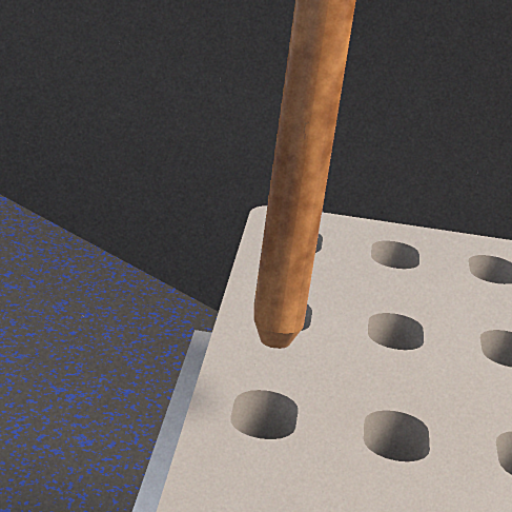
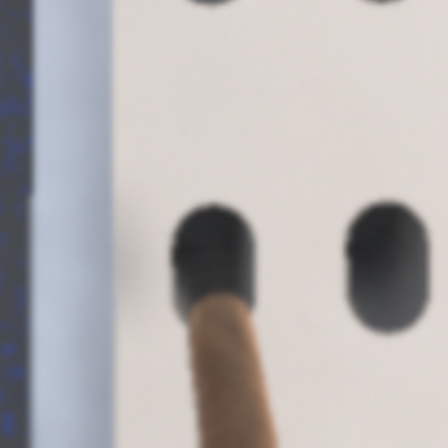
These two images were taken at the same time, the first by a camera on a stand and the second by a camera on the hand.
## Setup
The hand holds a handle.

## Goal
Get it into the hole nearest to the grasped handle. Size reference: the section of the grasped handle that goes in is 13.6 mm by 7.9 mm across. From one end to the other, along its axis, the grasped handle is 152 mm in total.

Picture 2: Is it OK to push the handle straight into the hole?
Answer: Not yet. Roll the handle 5° clockwise, as seen from its tail end. Move the handle 2.7 mm to the near side. Then push it straight in.
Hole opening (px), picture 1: (264,413)
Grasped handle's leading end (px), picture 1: (275,336)
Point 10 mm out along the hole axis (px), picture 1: (272,361)
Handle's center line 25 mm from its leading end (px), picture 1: (297,187)
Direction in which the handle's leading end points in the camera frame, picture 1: [-0.10, 0.88, 0.47]
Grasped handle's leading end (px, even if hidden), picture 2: (220,341)
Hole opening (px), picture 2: (213,270)
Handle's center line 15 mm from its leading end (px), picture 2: (229,393)
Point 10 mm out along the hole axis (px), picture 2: (218,299)
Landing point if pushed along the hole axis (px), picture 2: (213,292)
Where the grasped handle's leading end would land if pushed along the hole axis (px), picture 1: (262,421)
